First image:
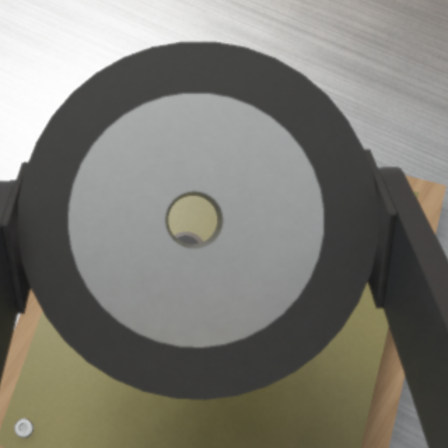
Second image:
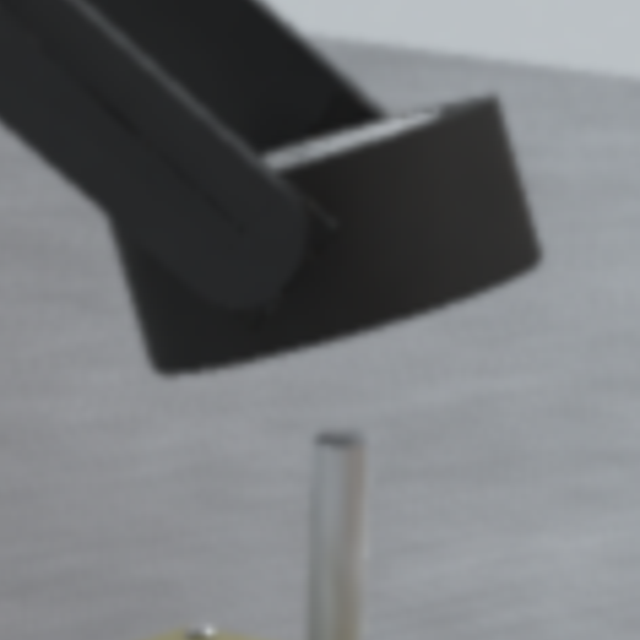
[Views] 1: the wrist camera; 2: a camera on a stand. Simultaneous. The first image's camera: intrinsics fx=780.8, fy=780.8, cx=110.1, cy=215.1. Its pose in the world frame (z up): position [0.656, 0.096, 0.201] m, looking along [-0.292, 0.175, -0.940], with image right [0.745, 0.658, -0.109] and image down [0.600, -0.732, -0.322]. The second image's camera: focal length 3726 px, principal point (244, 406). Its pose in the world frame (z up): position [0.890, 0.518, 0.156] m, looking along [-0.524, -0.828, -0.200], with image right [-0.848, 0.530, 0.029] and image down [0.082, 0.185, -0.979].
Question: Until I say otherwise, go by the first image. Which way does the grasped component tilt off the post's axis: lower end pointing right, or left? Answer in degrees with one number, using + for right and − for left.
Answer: 0
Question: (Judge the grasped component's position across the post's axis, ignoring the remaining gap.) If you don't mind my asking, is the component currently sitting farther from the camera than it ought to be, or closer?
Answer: farther
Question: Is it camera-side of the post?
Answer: No.
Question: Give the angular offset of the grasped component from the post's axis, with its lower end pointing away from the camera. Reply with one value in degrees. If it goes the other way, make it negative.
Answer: 19
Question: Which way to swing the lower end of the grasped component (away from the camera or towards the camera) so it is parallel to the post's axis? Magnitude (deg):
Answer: Towards, 19 degrees
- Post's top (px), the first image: (185, 249)
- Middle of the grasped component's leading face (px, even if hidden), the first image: (192, 219)
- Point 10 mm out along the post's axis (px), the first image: (184, 233)
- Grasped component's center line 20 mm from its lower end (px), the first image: (194, 220)
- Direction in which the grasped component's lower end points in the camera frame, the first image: [0.10, 0.00, 1.00]
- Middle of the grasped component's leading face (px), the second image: (348, 317)
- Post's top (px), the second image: (342, 432)
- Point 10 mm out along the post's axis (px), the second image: (344, 356)
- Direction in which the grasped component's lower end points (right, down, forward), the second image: [0.28, 0.95, 0.11]
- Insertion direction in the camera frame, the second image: [-0.03, 0.98, 0.20]
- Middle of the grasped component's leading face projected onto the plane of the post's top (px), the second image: (344, 435)
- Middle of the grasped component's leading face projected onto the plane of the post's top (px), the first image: (193, 245)
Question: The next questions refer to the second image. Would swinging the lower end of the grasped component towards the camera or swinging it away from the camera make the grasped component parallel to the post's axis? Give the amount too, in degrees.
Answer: Away, 4 degrees
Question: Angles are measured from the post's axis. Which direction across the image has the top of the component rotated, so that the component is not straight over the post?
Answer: Left
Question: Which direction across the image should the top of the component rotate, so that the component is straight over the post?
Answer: Right
